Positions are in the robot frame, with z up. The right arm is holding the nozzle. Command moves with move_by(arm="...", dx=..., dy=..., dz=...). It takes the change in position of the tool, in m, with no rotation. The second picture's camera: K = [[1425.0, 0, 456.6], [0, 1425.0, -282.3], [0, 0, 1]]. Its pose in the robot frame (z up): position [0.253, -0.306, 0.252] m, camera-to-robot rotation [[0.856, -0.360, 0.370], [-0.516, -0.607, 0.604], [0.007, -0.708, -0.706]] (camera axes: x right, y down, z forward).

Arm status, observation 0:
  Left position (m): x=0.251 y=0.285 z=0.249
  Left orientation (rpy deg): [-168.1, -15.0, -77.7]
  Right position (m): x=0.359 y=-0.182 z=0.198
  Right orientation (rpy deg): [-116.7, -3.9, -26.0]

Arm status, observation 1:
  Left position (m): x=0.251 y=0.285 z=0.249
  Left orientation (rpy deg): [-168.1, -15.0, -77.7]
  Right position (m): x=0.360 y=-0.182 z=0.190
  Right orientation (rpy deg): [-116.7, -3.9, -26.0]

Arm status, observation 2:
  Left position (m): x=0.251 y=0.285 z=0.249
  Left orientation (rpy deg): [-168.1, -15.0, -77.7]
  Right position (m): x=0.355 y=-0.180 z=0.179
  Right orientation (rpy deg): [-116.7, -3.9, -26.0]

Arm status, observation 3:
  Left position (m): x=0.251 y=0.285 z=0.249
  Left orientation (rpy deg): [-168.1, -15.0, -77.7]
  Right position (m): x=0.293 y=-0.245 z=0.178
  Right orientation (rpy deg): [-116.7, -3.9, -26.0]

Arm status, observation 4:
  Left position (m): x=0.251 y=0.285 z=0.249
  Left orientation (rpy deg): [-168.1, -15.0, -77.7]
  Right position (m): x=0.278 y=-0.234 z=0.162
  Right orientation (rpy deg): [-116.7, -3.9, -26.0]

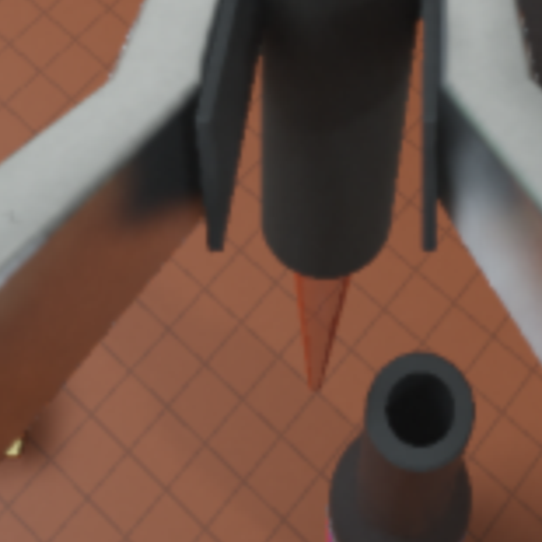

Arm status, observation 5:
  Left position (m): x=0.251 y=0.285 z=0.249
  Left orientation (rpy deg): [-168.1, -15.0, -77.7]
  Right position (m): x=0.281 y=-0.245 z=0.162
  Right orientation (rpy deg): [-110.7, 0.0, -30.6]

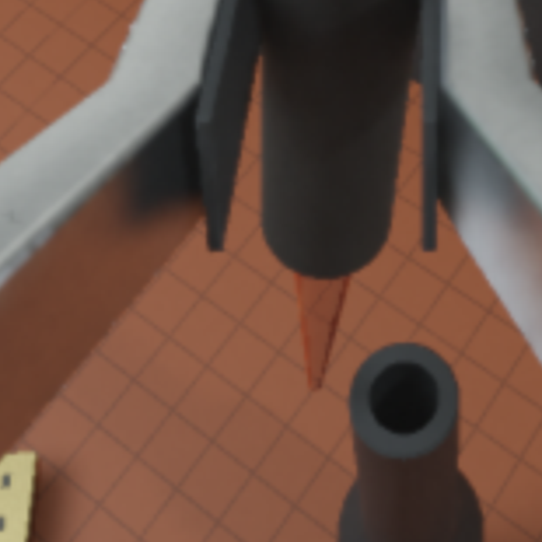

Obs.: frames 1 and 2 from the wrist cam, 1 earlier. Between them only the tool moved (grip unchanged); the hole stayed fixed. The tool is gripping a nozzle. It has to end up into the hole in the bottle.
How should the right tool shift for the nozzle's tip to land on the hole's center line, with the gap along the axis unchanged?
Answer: move_by(arm="right", dx=0.008, dy=-0.006, dz=0.000)
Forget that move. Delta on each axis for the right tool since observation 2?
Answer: x=-0.074 y=-0.065 z=-0.017
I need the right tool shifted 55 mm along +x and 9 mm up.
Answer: move_by(arm="right", dx=0.055, dy=0.000, dz=0.009)
